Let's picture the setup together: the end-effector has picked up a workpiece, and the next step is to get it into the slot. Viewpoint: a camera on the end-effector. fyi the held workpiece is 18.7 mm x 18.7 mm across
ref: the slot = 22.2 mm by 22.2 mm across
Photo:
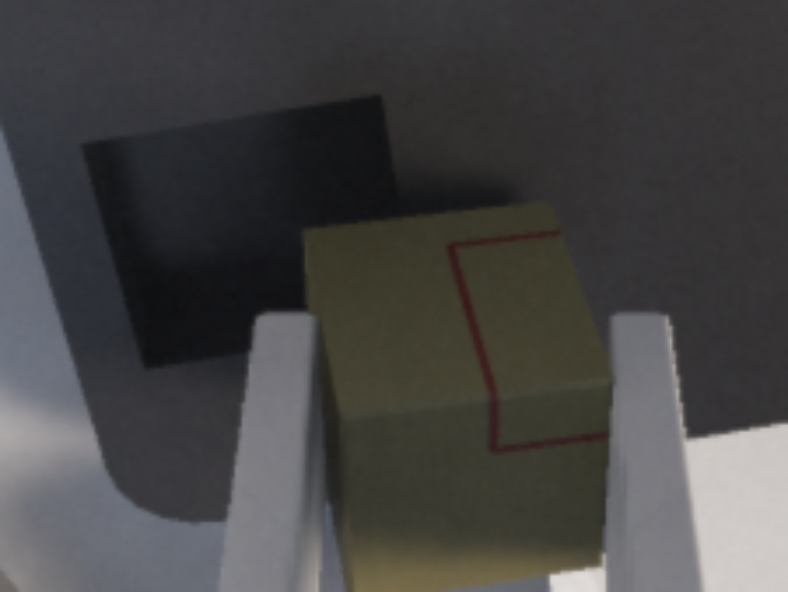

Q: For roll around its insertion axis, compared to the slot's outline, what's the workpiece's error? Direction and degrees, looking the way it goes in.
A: Clockwise 6.7°
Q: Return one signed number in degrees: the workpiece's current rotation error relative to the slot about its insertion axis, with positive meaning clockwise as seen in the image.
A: 6.7
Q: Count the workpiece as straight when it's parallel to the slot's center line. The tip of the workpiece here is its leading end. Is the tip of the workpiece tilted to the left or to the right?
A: The tip is tilted to the left.
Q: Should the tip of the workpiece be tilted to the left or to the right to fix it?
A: The tip should be tilted to the right.
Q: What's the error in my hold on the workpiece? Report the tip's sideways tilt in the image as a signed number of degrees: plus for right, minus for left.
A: -3.9°
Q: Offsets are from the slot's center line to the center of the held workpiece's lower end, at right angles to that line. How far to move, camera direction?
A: 7.2 mm toward the camera.
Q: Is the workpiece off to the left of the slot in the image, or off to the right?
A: It's off to the right.
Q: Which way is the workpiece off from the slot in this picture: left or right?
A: right
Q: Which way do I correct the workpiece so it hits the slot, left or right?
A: left
